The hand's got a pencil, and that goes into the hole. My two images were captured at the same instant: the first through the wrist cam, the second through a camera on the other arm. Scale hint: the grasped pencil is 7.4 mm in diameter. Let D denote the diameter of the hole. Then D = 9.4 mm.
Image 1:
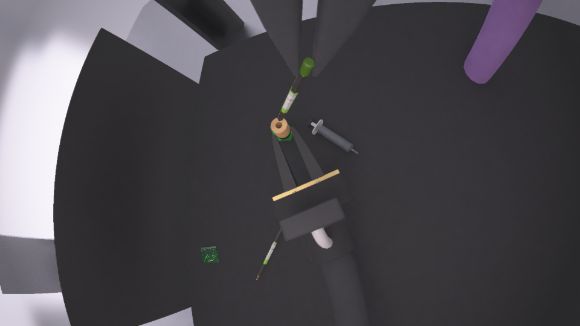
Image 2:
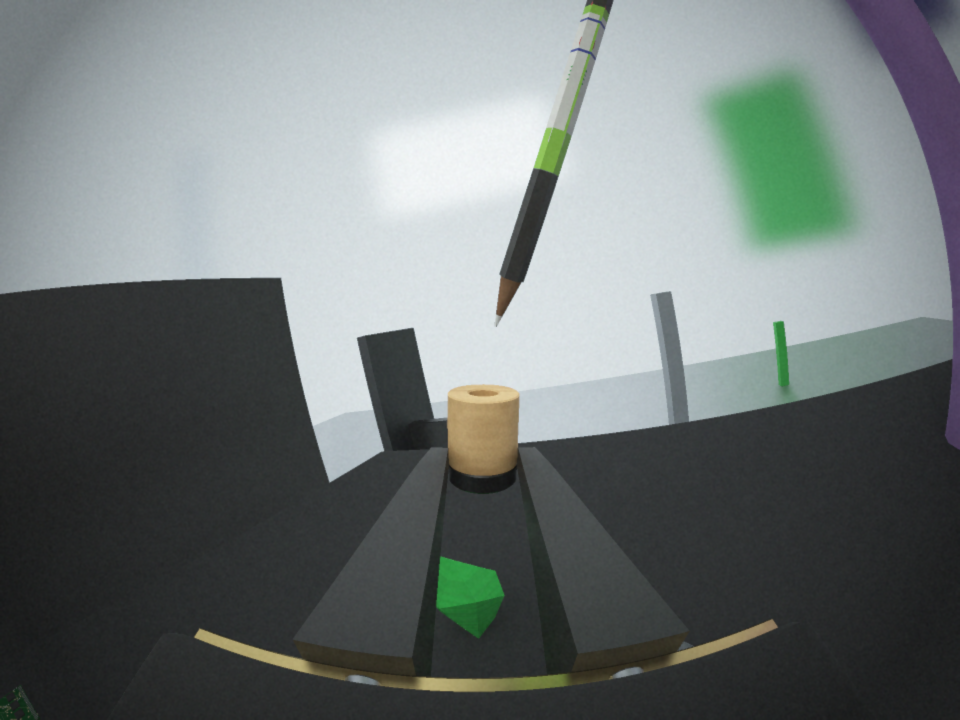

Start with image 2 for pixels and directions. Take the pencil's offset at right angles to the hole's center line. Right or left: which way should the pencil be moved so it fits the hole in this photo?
left
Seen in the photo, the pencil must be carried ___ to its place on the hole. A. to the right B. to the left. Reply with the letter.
B
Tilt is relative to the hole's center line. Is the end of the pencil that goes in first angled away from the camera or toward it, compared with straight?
away
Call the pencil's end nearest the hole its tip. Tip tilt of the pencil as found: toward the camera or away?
As found, the tip is tilted 14° away from the camera.
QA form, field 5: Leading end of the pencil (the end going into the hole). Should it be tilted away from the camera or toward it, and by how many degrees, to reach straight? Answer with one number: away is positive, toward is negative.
-14°
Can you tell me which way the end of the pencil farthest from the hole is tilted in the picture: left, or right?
Right
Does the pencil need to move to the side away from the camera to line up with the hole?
Yes
